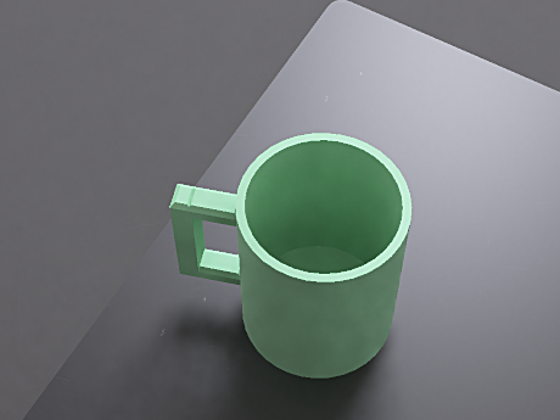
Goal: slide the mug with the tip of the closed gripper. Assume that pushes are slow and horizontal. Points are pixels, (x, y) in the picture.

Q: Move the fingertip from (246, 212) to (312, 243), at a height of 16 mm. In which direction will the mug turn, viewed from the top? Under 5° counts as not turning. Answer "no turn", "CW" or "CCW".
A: CW
